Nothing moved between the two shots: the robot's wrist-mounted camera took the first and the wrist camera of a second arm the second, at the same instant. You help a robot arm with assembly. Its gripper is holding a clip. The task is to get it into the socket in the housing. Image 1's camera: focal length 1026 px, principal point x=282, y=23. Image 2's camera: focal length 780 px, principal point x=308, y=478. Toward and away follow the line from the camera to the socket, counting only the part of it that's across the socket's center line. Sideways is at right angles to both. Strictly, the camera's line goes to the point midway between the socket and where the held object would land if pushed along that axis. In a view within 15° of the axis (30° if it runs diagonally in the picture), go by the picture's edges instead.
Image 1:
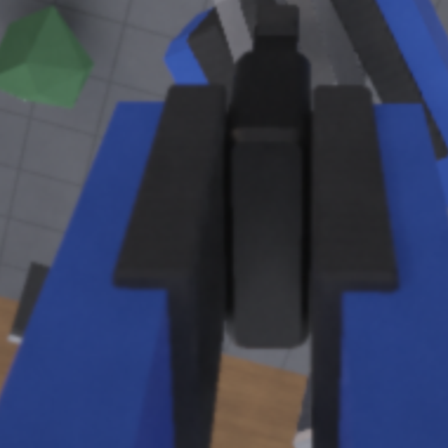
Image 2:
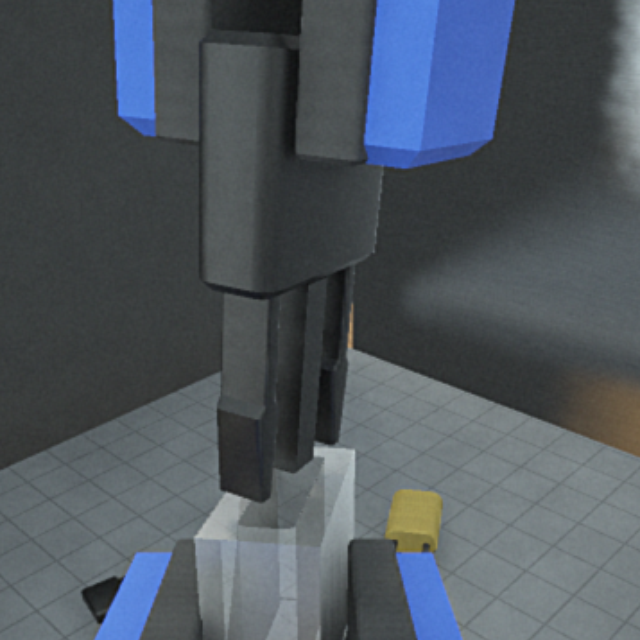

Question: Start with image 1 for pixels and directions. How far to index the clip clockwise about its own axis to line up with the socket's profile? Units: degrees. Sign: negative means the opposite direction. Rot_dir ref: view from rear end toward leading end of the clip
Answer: -17

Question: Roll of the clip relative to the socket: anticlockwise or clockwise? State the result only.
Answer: clockwise

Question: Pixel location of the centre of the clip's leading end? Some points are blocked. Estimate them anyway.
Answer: x=278, y=71

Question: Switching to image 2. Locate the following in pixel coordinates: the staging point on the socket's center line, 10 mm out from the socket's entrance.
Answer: x=283, y=409

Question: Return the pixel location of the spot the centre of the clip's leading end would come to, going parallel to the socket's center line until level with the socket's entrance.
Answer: x=284, y=487

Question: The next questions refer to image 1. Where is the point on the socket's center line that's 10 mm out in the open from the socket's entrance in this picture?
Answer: x=272, y=87

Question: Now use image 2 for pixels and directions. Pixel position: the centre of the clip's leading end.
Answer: x=283, y=463

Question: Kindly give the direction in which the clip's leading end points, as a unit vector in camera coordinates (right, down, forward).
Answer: [-0.07, 0.88, 0.47]

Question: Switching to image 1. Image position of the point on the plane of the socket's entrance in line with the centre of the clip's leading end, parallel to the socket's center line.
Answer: x=281, y=63

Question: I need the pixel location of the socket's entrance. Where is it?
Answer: x=282, y=63

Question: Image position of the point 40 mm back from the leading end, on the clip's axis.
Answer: x=268, y=222

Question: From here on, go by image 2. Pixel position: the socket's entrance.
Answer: x=285, y=487

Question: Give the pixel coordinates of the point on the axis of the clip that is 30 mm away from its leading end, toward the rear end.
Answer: x=298, y=205
